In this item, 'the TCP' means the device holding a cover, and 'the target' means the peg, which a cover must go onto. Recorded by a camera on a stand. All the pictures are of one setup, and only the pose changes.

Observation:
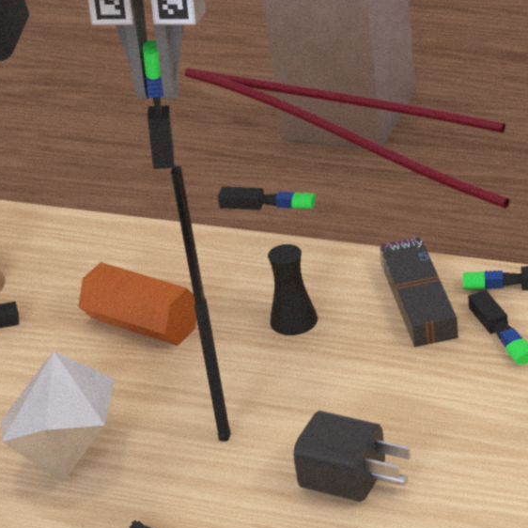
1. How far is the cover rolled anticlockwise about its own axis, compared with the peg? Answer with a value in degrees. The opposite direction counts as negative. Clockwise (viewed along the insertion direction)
+14

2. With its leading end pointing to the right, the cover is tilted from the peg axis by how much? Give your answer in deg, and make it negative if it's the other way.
-4

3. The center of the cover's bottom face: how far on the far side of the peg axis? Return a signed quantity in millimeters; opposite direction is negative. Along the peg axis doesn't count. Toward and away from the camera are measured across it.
+2

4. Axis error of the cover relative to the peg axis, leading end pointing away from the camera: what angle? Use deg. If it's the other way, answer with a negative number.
+1

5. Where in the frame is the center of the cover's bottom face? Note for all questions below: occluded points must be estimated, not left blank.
(163, 162)

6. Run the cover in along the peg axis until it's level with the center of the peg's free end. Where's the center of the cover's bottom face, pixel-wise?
(165, 168)

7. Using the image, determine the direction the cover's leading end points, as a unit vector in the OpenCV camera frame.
[0.01, 0.80, 0.60]

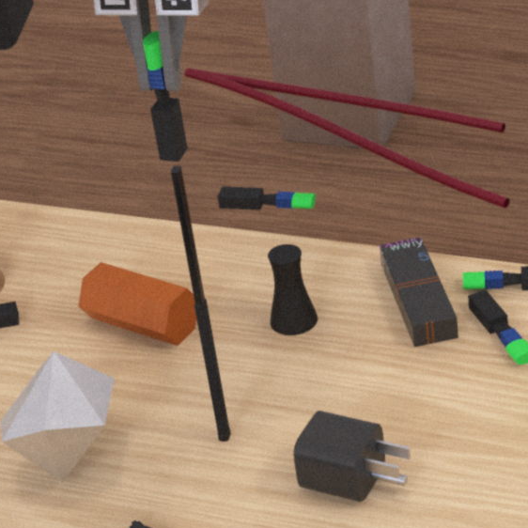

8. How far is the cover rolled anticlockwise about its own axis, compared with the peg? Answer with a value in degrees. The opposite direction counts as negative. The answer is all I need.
-8

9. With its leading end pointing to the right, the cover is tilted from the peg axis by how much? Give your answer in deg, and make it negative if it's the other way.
0

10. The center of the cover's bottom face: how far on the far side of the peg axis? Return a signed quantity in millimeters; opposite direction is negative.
-2

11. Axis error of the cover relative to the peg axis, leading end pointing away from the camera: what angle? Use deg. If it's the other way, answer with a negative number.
0

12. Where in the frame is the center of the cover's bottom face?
(173, 154)

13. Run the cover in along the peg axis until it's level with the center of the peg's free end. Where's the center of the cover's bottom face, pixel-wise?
(177, 171)

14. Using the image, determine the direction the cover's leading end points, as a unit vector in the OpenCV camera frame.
[0.08, 0.81, 0.59]

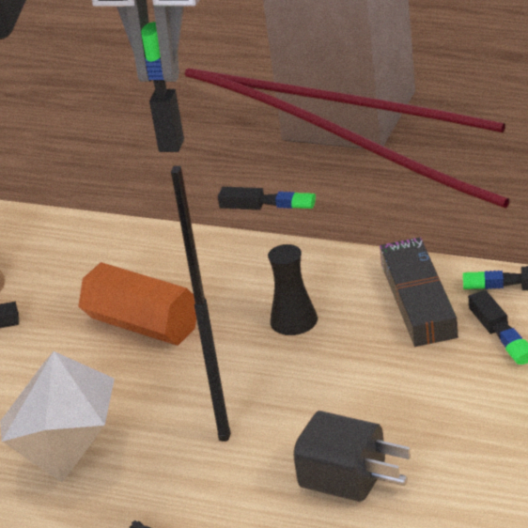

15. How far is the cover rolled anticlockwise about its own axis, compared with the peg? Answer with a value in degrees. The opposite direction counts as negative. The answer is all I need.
0

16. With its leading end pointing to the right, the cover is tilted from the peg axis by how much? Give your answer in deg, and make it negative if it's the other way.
0

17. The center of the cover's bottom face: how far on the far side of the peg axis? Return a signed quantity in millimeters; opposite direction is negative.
0

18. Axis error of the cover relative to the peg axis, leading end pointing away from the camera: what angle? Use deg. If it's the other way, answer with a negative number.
0

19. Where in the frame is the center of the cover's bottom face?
(171, 145)

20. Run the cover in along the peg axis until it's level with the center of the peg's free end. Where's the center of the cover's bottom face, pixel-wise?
(175, 169)

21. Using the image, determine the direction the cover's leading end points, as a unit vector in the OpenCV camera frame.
[0.08, 0.81, 0.59]

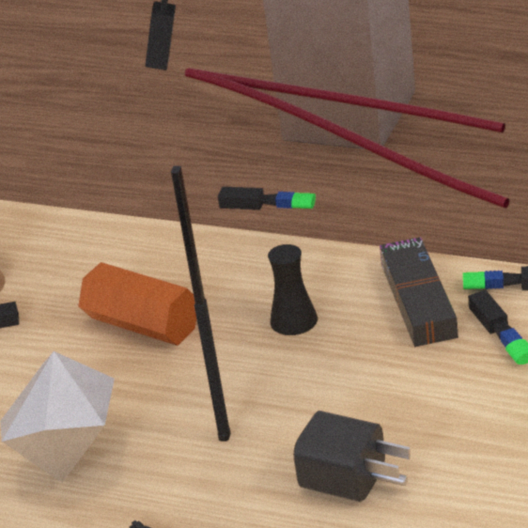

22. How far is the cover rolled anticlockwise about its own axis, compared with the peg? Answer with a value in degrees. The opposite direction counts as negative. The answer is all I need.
+9

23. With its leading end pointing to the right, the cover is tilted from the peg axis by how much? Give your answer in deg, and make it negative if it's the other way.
-15

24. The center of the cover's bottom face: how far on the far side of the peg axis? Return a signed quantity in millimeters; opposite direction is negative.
-2

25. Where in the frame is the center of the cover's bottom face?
(156, 62)

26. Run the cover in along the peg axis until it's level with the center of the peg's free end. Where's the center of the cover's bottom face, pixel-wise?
(176, 171)

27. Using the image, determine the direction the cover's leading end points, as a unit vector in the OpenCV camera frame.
[-0.19, 0.80, 0.57]

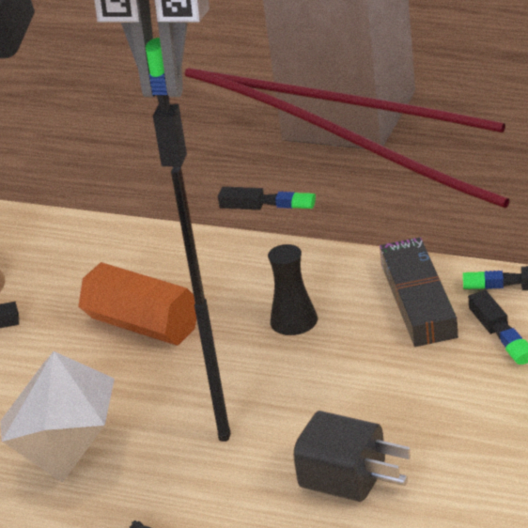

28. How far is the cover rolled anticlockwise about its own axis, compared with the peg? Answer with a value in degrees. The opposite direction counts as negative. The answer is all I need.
0

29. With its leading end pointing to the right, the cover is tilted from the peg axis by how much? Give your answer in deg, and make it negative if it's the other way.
-1

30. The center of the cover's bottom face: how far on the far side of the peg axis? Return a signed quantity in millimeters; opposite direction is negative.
0

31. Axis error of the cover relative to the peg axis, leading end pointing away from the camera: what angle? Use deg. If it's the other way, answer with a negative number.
0

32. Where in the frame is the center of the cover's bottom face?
(174, 160)

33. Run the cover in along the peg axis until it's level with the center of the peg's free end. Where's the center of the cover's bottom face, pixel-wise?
(175, 169)

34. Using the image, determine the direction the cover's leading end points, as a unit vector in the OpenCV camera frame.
[0.07, 0.81, 0.58]
